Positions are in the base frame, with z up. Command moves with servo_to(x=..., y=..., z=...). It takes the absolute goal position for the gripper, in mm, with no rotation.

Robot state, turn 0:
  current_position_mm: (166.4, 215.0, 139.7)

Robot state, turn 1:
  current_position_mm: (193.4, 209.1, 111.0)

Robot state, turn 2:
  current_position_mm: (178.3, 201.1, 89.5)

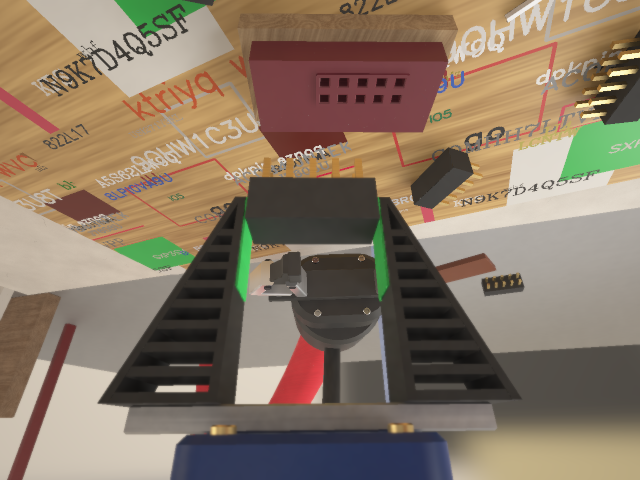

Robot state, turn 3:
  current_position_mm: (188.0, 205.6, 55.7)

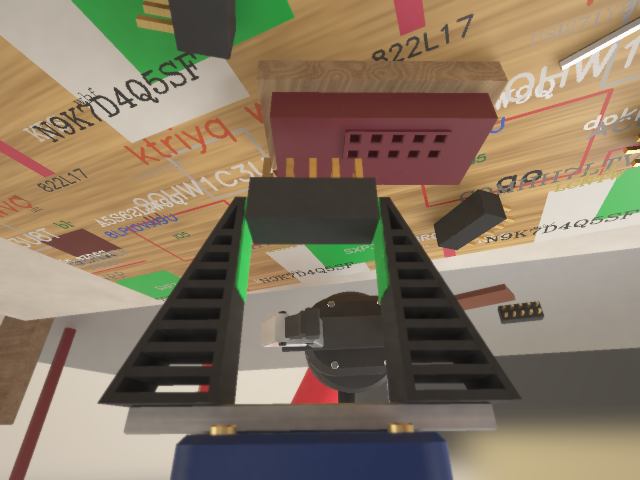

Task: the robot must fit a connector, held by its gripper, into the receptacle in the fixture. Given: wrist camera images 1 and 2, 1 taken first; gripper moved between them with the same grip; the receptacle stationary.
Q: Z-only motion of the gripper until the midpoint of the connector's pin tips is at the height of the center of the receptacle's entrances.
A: servo_to(x=188.0, y=205.6, z=45.0)

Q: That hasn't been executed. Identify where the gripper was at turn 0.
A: (166.4, 215.0, 139.7)
